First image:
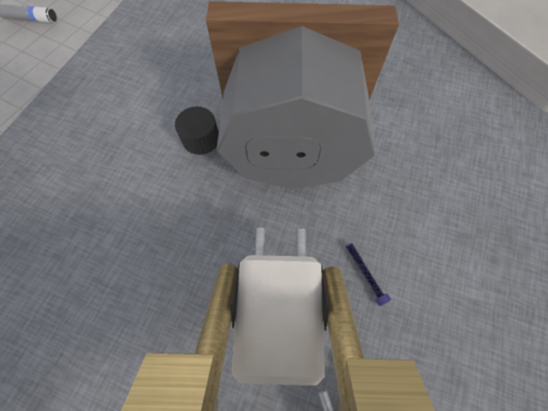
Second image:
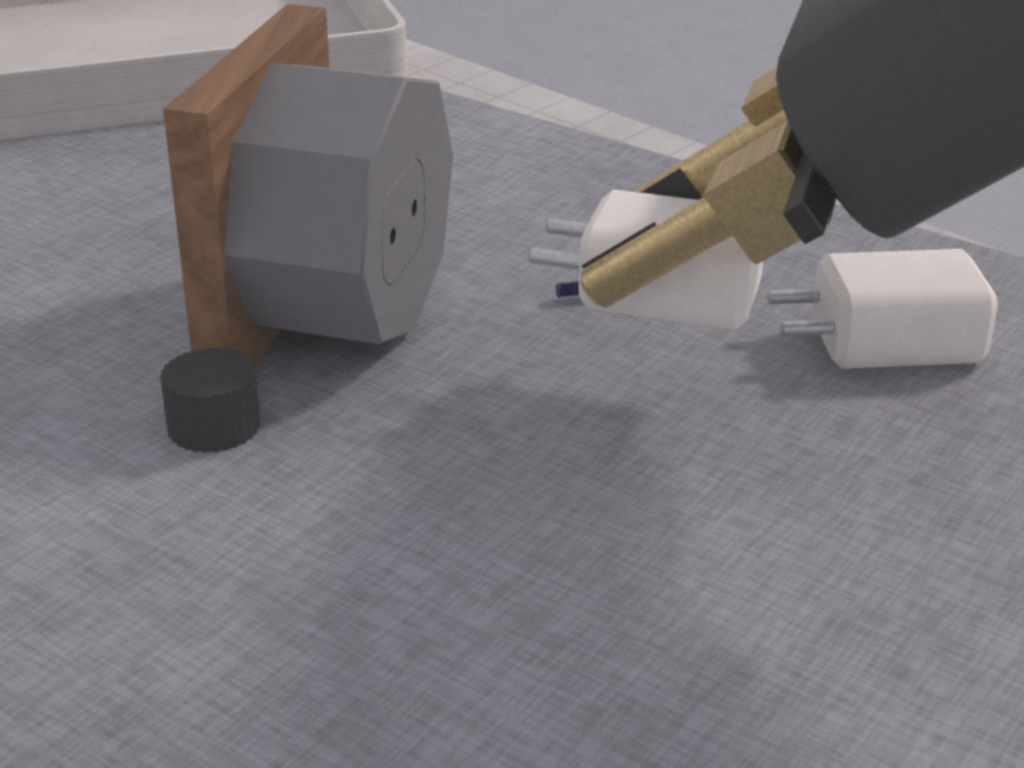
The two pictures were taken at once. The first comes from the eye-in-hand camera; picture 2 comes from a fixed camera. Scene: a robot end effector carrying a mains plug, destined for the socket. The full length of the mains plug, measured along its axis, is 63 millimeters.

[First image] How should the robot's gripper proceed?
It's lined up and straight, so push it straight in.
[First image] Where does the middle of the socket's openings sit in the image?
(282, 154)
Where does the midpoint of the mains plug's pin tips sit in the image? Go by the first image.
(280, 228)
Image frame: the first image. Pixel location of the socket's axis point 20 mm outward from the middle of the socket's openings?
(281, 188)
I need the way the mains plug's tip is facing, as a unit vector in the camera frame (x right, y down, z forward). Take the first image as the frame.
[0.02, -0.92, 0.40]
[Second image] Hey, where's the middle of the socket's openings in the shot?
(403, 221)
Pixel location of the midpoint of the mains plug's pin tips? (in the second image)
(538, 240)
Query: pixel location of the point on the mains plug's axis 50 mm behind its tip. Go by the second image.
(711, 263)
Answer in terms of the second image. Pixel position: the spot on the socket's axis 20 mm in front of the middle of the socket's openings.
(469, 230)
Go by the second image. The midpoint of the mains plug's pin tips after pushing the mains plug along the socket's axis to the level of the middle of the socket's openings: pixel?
(403, 222)
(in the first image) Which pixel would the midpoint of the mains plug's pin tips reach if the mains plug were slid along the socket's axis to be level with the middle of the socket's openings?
(282, 154)
